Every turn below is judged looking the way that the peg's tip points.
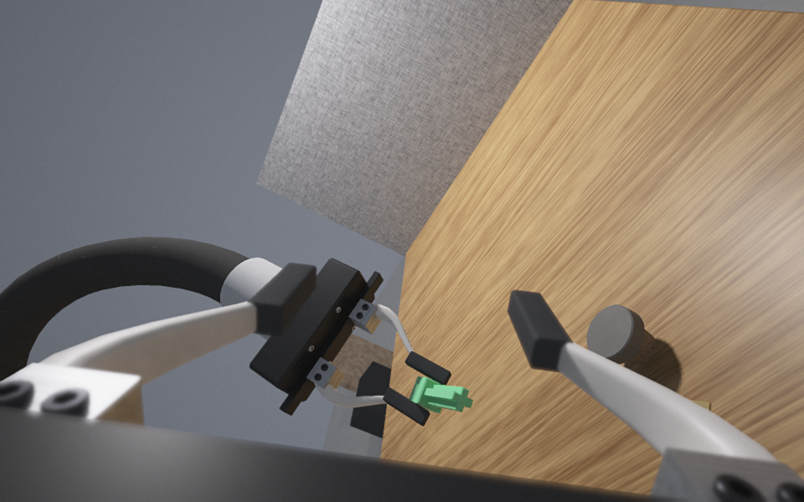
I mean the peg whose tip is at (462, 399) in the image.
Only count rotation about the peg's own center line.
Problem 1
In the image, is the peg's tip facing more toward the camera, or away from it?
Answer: Toward

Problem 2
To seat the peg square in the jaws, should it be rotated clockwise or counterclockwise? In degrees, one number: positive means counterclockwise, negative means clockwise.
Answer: 9.3
